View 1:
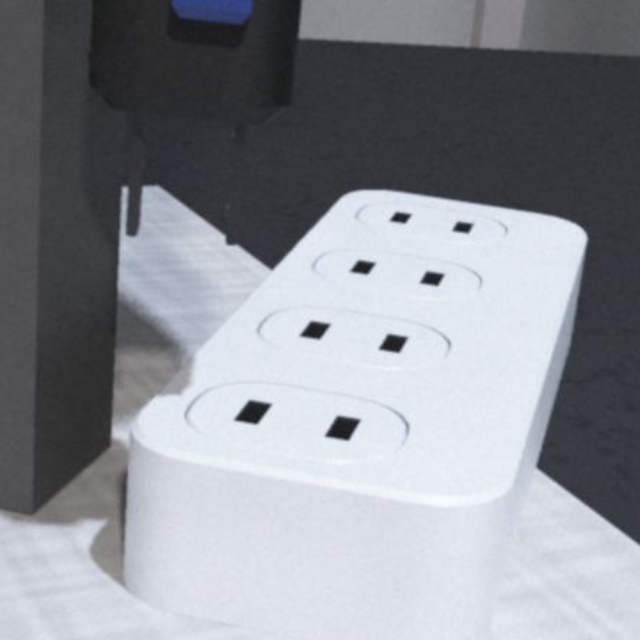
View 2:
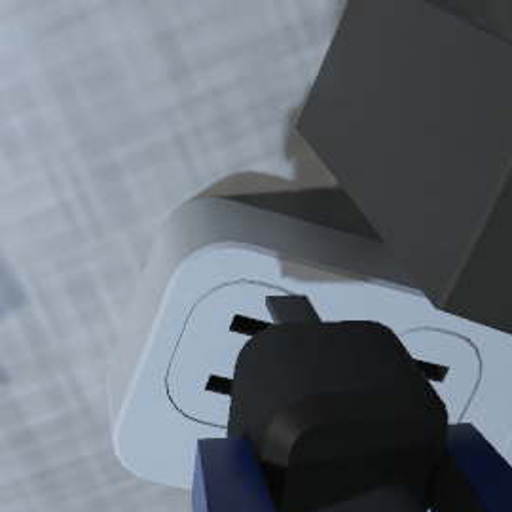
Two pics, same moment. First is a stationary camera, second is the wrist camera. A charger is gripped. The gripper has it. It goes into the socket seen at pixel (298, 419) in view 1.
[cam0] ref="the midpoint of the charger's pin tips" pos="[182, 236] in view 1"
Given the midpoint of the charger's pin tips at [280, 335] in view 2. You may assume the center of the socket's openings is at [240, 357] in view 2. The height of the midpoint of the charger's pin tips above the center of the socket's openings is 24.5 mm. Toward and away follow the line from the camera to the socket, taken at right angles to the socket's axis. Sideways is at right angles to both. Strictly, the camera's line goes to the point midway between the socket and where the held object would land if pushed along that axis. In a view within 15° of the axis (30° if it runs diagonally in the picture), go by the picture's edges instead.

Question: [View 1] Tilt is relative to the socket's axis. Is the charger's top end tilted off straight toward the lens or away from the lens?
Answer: Away from the lens, 3 degrees.
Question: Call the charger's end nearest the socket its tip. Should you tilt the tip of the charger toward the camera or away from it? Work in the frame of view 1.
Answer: away
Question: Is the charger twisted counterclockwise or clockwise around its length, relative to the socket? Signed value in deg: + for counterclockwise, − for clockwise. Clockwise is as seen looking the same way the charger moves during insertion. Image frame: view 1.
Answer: 15
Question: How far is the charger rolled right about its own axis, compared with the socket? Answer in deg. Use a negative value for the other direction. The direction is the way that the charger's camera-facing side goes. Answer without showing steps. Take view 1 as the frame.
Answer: 15
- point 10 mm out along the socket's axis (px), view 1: [304, 351]
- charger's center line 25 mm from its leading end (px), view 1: [195, 40]
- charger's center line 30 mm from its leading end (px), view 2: [335, 444]
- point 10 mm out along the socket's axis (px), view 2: [249, 385]
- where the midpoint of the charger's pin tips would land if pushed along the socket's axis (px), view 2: [252, 271]
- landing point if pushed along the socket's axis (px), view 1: [171, 409]
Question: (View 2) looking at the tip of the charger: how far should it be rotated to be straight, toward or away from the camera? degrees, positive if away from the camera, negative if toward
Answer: +2°
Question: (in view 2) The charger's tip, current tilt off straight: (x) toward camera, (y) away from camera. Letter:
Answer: x
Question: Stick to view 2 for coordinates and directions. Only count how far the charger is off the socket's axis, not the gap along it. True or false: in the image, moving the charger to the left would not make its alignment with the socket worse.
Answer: True
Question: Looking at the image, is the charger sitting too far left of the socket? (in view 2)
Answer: No
